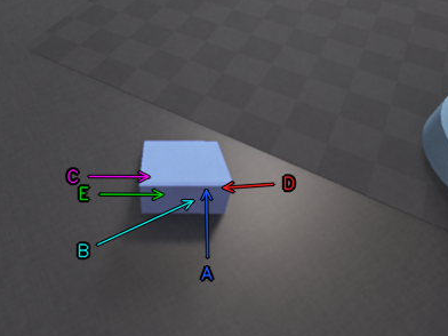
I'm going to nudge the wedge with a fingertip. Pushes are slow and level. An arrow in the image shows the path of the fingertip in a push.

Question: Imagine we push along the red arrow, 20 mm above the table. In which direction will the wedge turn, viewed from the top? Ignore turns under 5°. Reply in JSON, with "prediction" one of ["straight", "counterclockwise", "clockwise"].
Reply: {"prediction": "clockwise"}

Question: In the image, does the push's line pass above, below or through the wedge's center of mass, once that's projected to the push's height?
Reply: Below it

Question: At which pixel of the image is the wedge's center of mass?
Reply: [182, 176]

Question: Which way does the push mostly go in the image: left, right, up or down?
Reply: left

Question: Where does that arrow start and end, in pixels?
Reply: From [273, 184] to [223, 187]
